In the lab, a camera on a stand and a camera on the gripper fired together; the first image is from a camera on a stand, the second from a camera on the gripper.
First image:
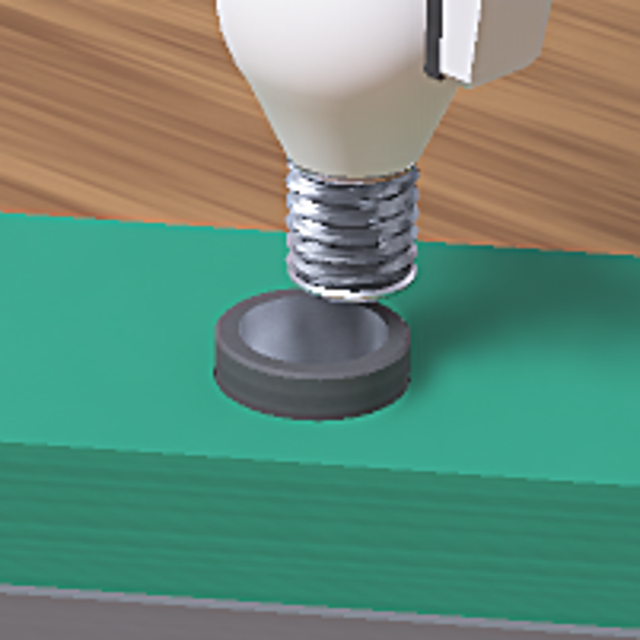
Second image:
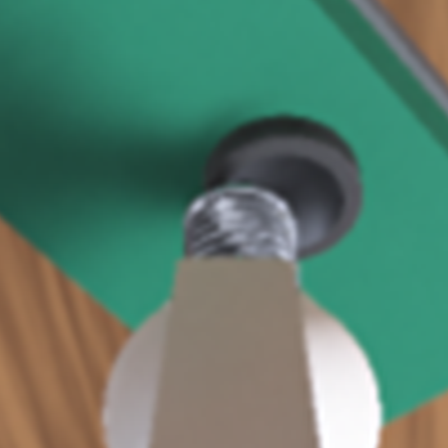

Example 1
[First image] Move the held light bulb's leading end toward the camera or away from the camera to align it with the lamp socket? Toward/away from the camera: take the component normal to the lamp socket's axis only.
toward
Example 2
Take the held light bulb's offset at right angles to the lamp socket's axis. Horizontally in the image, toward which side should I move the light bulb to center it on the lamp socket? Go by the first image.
The left.
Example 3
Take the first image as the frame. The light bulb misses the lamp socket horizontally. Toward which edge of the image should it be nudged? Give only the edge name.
left
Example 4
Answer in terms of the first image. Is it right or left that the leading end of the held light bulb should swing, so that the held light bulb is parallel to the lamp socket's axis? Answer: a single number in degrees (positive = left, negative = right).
1
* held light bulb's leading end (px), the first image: (351, 276)
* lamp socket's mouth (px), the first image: (313, 329)
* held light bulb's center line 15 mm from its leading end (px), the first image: (353, 117)
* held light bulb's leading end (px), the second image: (239, 225)
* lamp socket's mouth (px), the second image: (283, 204)
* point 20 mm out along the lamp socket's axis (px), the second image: (291, 331)
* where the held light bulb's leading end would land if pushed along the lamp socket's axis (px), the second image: (238, 205)
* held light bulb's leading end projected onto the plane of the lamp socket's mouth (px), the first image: (350, 313)
